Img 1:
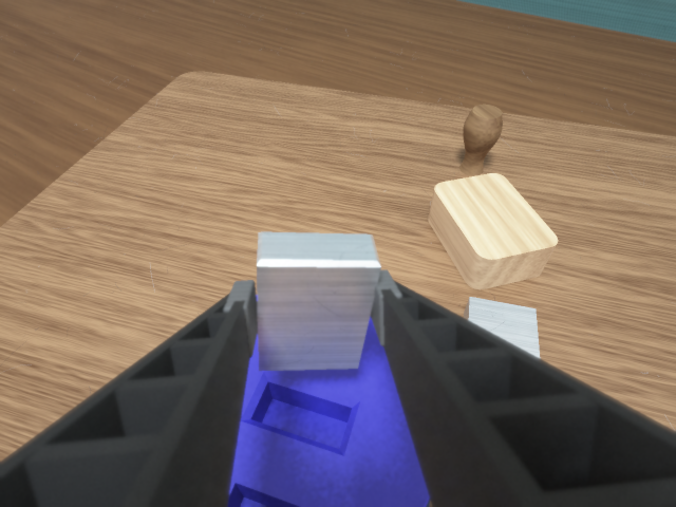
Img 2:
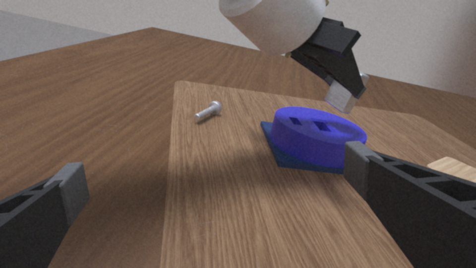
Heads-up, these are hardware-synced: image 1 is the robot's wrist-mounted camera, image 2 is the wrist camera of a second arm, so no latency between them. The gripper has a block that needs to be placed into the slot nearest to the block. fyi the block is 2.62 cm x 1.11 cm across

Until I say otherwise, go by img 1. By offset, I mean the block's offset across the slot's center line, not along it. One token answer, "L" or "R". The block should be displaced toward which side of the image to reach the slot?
L
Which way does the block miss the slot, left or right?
right
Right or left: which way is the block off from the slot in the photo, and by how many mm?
Right, 3.7 mm
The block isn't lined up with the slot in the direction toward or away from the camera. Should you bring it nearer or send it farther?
Nearer
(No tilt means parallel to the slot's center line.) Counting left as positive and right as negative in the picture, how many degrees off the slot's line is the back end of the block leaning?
-7°
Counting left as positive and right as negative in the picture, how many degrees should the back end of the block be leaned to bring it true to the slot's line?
7°
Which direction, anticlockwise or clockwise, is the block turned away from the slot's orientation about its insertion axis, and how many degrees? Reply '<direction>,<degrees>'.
anticlockwise,23
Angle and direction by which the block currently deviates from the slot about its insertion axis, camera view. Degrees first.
23° counterclockwise
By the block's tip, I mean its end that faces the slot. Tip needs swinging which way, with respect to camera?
Away from the camera.
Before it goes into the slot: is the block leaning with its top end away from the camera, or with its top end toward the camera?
away
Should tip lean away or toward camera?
away
